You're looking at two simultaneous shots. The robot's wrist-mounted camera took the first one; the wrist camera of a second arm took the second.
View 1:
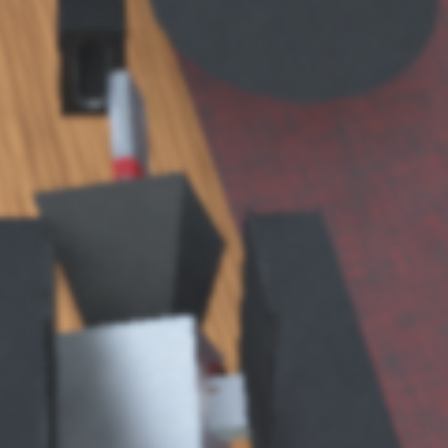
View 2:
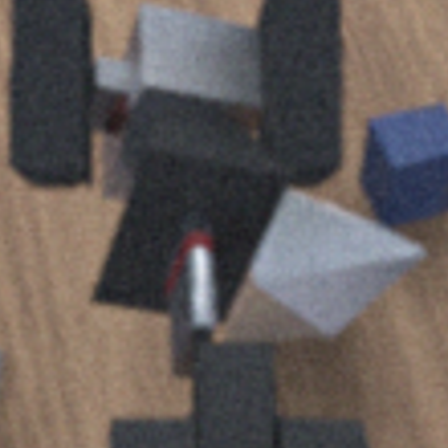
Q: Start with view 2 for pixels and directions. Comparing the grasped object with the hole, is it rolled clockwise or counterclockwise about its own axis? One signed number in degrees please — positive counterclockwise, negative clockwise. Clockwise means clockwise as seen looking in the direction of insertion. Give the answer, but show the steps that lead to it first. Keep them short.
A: Across its tip, its midline runs from (181, 351) to (205, 355)
Matched to the hole, that would run from (180, 353) to (205, 352)
So it's rolled about 16° counterclockwise
So: 16
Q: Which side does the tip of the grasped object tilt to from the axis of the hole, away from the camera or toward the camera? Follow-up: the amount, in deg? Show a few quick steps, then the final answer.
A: Tip at (193, 353)
30 mm back along its center line: (181, 131)
If it were straight, that would be at (190, 75)
The difference has a component of 45.8 px away from the camera
At about 5.3 px/mm, that's 45.8 / 5.3 = 8.6 mm
Its back end leans asin(8.6 / 30) = 17° that way, so its tip points toward the camera
So: toward, 17°
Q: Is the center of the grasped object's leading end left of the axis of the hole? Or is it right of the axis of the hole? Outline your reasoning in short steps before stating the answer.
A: Tip at (193, 353), hole at (231, 371)
Gap along the axis ≈ 1.8 mm
Pushed straight in, it lands at (193, 371)
Its miss has a component of 37.8 px left
Scale that way ≈ 11.16 px/mm
Offset = 37.8 / 11.16 = 3.4 mm
So: left
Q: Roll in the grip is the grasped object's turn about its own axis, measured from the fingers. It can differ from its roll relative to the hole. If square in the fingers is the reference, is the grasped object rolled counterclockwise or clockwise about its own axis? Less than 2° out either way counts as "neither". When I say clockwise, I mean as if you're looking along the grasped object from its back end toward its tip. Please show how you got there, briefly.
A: Across its tip, its midline runs from (181, 351) to (205, 355)
Square in the fingers, that would run from (180, 353) to (205, 353)
So it's rolled about 16° counterclockwise
So: counterclockwise
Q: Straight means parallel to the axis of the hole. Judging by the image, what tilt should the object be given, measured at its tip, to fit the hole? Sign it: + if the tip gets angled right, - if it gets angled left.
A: -2°
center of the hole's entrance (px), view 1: (92, 75)
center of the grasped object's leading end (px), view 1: (126, 88)
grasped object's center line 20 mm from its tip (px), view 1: (138, 278)
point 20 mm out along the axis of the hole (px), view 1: (96, 235)
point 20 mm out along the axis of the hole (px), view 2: (227, 177)
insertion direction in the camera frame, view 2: [0.00, 0.95, -0.31]
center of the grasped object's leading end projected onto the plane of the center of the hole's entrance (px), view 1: (126, 75)
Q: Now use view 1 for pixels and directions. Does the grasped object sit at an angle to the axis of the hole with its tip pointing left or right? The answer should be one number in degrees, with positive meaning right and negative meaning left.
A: -1
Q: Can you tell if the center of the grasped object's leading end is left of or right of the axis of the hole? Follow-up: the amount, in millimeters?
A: right, 3.4 mm
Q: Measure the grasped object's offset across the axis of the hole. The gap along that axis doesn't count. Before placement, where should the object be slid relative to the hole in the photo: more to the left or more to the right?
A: It should be slid more to the left.
